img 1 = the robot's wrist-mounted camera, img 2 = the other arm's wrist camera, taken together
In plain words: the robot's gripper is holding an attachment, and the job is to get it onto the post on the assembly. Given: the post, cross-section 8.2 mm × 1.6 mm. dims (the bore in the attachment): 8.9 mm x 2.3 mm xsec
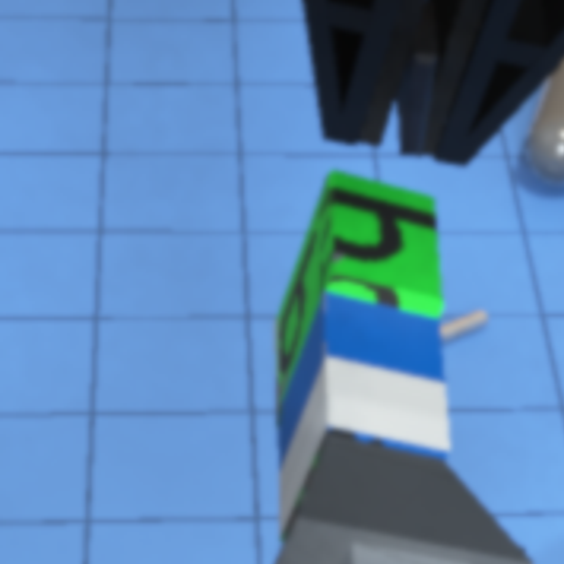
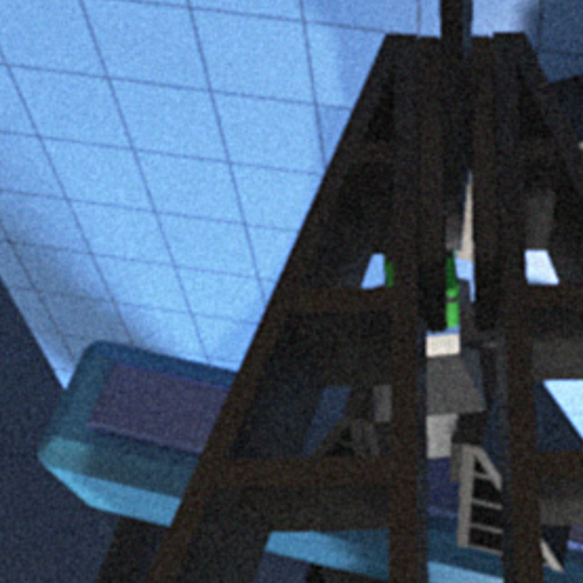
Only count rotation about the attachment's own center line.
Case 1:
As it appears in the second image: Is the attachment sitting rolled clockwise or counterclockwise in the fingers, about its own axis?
counterclockwise
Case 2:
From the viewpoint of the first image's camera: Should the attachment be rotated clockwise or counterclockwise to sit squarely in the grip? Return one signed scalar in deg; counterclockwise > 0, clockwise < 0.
20
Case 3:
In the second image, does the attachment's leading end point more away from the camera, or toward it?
toward
